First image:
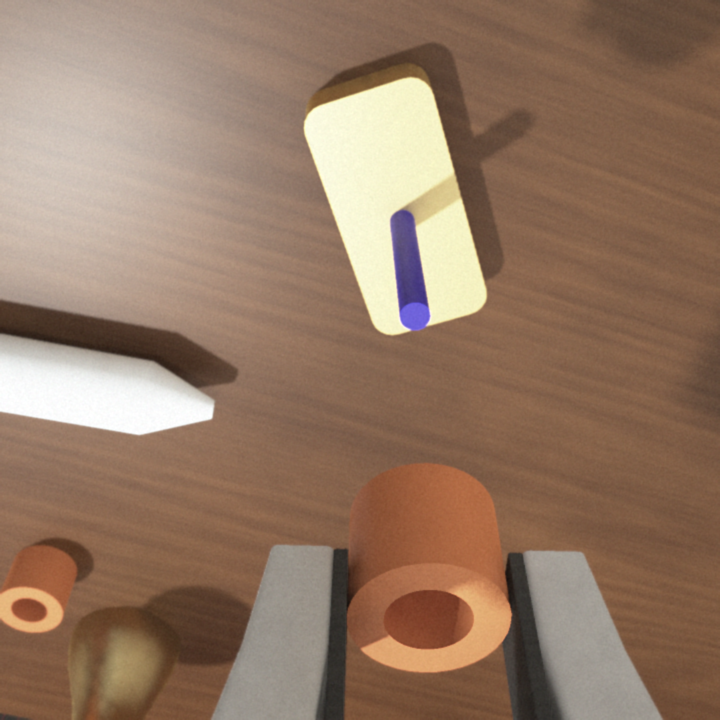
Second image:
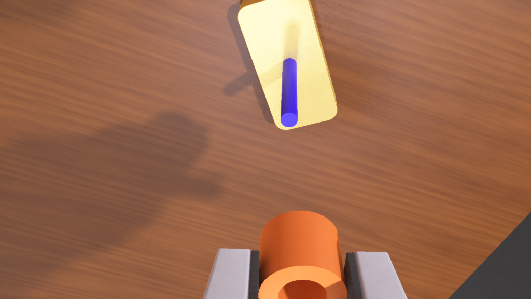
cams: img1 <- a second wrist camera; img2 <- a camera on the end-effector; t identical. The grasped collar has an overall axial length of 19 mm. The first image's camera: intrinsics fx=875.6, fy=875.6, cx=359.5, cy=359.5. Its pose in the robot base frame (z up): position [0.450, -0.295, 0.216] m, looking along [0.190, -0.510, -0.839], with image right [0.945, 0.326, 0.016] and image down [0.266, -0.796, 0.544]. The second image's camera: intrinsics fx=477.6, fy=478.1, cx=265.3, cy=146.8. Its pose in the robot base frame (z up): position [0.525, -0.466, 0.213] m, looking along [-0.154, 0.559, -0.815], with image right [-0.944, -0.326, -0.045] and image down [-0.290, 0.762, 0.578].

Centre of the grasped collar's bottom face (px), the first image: (422, 516)
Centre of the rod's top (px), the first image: (415, 316)
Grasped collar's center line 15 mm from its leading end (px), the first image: (427, 596)
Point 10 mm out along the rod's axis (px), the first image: (418, 342)
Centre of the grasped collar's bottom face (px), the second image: (299, 239)
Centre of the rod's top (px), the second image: (289, 120)
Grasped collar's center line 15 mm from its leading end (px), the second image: (301, 282)
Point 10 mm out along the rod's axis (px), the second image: (288, 134)
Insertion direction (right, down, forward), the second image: [0.04, -0.58, 0.81]
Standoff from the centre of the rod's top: 60.0 mm
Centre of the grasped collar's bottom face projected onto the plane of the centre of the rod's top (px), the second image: (297, 121)
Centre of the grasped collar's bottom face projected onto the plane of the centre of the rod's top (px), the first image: (400, 313)
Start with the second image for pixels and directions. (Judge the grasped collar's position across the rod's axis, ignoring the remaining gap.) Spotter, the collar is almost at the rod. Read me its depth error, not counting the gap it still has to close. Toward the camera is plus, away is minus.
-0.8 mm
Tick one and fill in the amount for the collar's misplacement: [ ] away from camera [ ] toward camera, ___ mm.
Away from camera, 0.8 mm
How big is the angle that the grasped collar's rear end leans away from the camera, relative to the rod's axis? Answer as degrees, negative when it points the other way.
-1.1
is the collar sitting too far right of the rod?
yes
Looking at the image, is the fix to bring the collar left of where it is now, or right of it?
The fix is to bring it left.
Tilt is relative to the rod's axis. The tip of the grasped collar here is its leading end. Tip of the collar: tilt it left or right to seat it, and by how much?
Right by 1.8°
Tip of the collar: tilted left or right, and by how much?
Left by 1.8°
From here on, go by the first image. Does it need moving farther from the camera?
Yes.
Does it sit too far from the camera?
No.
